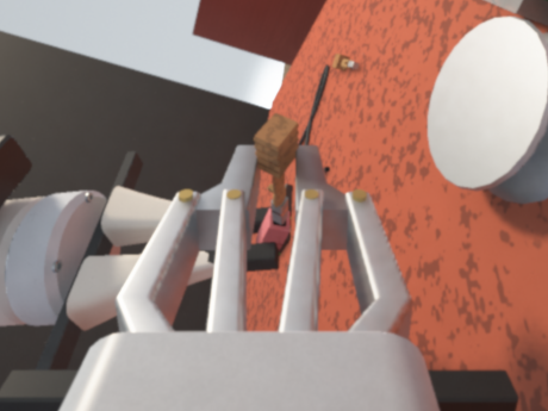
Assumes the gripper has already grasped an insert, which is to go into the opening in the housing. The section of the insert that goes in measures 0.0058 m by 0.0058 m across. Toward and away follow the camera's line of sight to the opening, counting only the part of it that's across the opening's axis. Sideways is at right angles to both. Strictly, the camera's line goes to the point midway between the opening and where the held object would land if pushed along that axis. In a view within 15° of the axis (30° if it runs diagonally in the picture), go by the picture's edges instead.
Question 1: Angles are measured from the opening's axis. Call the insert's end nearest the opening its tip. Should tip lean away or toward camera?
toward
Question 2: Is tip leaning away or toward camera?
away
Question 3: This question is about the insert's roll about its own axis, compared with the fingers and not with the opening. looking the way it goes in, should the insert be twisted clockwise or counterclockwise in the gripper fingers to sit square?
counterclockwise
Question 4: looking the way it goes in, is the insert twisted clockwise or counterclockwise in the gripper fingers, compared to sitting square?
clockwise
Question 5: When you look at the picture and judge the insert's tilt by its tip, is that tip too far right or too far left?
The tip is too far right.
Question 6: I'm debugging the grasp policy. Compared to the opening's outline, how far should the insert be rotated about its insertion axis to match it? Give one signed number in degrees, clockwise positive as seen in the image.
-30°
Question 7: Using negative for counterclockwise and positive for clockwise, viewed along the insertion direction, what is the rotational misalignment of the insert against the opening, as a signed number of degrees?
+30°
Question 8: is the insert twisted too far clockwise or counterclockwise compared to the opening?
clockwise
